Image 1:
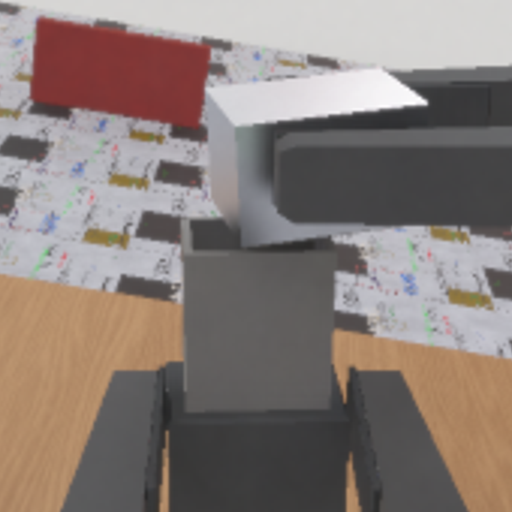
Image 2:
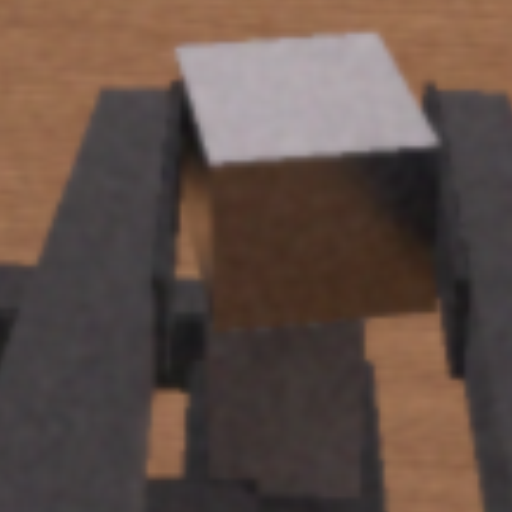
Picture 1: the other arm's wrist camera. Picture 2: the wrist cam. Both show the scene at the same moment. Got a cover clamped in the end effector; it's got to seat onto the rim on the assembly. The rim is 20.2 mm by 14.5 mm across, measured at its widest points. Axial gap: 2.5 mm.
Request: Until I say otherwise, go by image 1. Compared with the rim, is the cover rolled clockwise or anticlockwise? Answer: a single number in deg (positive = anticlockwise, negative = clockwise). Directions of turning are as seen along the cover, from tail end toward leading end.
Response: 9

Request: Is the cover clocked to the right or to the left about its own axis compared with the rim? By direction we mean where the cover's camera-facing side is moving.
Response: Right

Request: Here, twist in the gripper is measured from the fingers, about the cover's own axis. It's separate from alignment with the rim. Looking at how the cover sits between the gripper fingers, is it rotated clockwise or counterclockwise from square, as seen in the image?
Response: Counterclockwise

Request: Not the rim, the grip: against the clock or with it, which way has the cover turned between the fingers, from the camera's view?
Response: against

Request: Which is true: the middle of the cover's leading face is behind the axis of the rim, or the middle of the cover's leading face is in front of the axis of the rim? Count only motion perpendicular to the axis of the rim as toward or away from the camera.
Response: Behind

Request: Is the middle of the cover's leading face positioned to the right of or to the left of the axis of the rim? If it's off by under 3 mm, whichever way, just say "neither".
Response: Right

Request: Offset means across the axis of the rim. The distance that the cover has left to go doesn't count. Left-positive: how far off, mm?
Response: -7.8 mm

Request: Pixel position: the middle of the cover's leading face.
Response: (314,212)

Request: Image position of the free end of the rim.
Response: (256,234)

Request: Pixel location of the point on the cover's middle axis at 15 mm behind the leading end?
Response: (312,103)

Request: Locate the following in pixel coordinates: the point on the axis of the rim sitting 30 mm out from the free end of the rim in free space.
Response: (259,5)

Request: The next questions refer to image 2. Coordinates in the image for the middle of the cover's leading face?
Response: (300,255)

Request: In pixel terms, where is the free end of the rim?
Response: (285,231)

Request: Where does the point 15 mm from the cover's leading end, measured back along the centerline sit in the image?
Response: (299,104)

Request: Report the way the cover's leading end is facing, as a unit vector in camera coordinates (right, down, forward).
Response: [0.02, 0.92, 0.40]

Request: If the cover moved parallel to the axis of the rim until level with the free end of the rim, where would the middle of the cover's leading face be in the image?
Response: (300,278)

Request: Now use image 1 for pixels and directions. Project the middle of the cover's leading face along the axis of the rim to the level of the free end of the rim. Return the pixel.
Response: (313,229)

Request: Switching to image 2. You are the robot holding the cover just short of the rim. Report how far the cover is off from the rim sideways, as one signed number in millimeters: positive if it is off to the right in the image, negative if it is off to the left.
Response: +1.4 mm

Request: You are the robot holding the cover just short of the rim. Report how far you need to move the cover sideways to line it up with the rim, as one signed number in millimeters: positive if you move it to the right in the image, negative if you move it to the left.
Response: -1.4 mm

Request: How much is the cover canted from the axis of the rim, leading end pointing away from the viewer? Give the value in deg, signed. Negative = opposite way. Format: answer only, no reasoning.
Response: -3

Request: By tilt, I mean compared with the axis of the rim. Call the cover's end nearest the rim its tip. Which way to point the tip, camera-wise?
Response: Away from the camera.
